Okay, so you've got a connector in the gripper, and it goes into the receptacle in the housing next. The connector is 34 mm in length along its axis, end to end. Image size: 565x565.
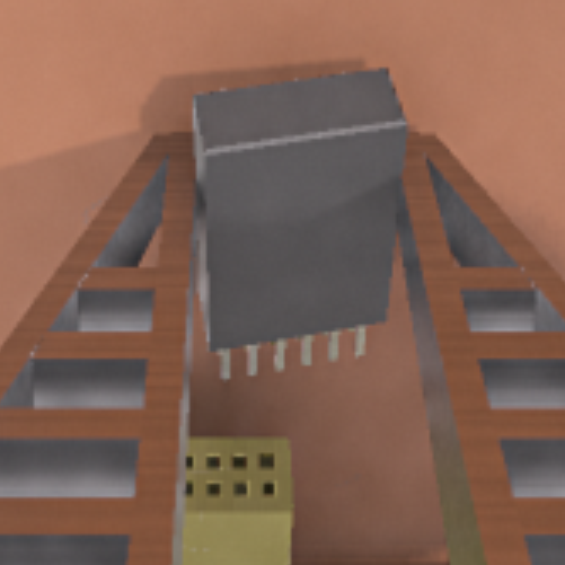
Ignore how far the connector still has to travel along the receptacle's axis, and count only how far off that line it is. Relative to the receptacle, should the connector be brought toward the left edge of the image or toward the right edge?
It should be brought toward the left edge.

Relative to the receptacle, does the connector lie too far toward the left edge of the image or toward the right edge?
It lies too far toward the right edge.

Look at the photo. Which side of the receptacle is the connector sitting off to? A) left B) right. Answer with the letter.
B

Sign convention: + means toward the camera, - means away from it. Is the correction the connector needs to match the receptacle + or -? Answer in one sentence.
The correction is +.

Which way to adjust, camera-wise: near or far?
Near.

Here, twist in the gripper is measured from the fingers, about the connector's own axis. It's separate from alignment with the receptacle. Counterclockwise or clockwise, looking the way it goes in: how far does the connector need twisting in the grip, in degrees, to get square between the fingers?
clockwise, 10 degrees

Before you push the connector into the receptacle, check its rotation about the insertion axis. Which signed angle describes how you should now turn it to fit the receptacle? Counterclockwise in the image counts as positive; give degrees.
-9°

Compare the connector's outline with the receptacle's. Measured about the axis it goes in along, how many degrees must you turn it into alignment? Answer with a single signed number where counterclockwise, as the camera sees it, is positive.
-9 degrees

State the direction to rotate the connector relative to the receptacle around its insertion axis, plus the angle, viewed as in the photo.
clockwise, 9°

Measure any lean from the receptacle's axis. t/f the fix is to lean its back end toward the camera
false

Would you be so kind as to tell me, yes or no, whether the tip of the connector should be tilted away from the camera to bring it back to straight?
No
